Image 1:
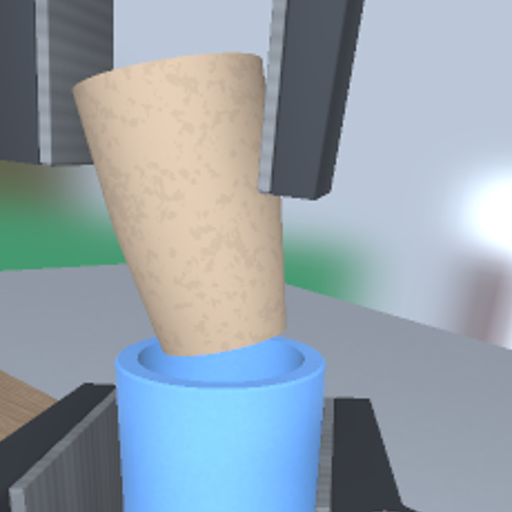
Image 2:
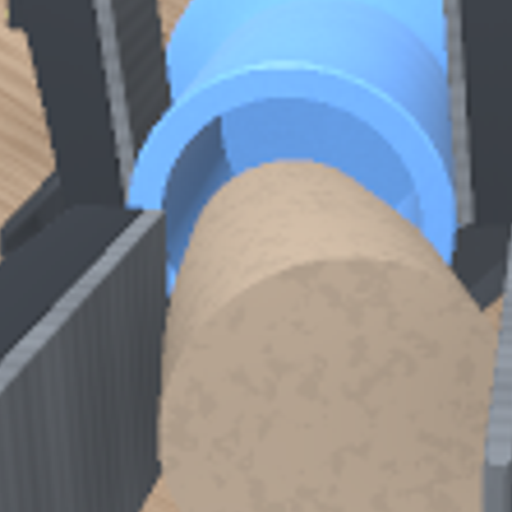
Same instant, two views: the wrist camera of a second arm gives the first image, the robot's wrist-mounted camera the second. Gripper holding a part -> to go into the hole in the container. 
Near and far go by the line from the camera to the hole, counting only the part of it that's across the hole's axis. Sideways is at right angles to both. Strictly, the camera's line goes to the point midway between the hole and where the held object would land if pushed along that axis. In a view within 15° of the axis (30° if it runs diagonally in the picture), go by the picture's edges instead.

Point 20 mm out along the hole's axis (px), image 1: (221, 208)
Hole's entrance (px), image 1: (222, 355)
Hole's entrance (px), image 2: (291, 226)
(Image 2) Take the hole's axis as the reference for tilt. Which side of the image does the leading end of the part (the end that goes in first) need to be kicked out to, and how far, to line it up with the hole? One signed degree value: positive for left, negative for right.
-11.6°
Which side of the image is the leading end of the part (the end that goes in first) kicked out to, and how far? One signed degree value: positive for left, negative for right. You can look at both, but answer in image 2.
11.6°
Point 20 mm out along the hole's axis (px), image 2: (262, 307)
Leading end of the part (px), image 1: (224, 337)
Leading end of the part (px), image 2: (291, 258)
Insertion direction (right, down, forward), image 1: [-0.04, 0.93, 0.37]
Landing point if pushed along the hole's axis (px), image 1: (224, 351)
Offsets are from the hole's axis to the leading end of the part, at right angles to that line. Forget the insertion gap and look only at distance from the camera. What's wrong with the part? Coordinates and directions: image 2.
Too far from the camera.
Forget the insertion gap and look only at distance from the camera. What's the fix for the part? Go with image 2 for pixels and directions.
Move it toward the camera.
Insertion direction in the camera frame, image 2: [-0.02, -0.33, 0.94]
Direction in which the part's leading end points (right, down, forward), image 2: [-0.23, -0.33, 0.91]
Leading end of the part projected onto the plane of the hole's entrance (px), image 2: (294, 250)
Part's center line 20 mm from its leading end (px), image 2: (318, 346)
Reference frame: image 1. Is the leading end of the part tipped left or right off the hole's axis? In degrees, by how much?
Right, 11.8°
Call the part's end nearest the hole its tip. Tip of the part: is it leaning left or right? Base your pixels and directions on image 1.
Right.
